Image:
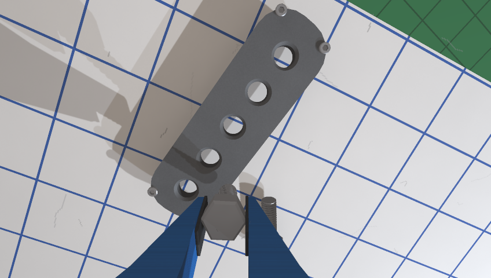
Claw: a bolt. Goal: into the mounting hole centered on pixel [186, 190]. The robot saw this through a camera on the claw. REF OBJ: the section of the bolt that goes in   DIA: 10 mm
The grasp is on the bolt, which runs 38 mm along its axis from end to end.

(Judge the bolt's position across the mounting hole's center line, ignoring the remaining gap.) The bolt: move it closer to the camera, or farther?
Farther
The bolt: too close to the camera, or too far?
Too close
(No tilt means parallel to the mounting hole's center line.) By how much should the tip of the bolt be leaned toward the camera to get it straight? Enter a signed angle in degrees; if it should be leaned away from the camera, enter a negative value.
9°
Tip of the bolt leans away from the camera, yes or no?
Yes
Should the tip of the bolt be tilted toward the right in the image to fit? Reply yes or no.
no
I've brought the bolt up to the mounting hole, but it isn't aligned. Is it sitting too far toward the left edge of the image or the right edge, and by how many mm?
The right edge, 23 mm
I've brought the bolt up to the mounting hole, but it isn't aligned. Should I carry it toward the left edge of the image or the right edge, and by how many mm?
The left edge, 23 mm
